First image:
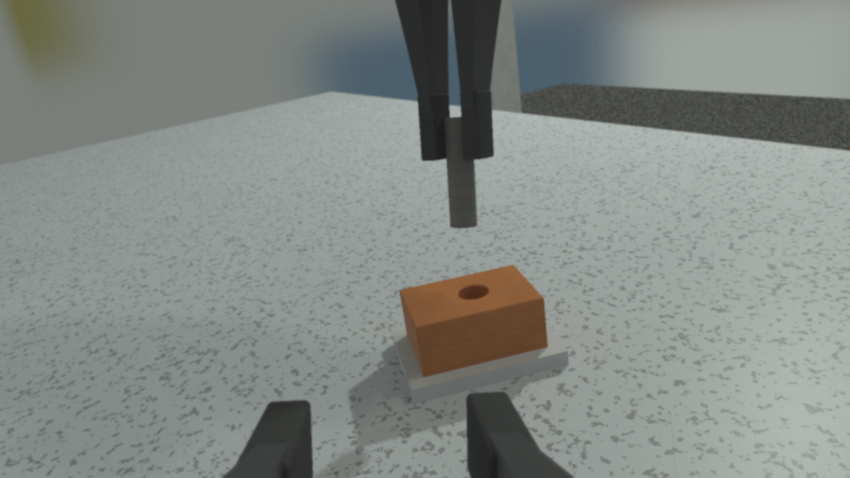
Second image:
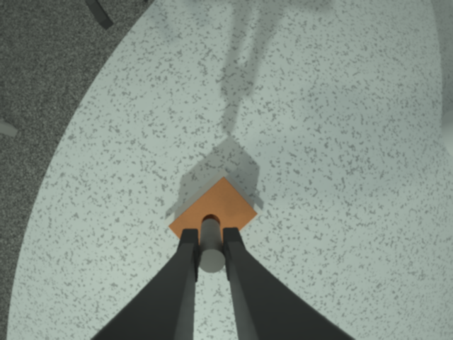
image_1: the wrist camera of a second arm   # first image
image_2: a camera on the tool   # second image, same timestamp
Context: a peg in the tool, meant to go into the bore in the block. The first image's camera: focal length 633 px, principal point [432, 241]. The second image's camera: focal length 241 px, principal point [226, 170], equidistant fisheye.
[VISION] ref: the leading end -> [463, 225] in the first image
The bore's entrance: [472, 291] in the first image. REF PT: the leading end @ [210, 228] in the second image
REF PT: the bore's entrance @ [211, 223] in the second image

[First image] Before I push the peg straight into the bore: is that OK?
Not yet. Tilt the peg's tail end 4° left and 11° to the near side, pivoting on its leading end. Then guide it straight in.
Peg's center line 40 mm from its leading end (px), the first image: [458, 129]
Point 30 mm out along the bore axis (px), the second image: [210, 228]
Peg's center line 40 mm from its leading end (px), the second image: [211, 256]
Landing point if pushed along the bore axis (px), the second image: [211, 222]
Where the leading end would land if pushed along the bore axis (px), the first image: [472, 292]

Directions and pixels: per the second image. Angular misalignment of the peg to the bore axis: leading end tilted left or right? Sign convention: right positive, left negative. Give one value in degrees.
-2

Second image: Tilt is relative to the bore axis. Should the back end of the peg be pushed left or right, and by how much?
Left, 2°
